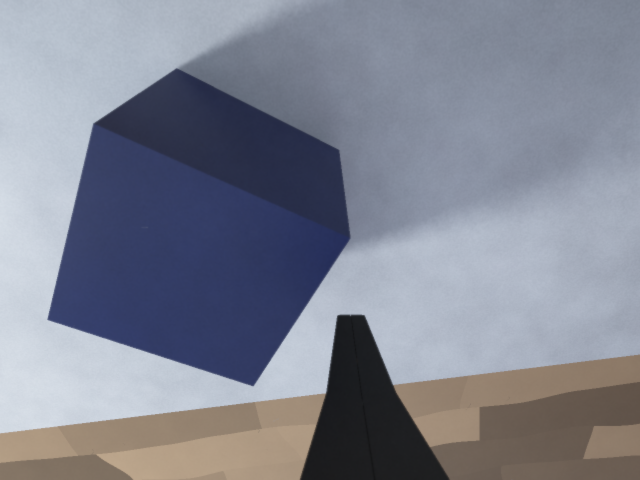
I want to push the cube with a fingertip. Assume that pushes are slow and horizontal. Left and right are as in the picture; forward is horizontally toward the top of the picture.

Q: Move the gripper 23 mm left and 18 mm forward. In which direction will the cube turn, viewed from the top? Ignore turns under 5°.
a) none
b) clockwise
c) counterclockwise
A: c

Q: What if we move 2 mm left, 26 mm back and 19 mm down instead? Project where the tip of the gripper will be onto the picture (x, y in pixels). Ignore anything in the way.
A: [339, 336]
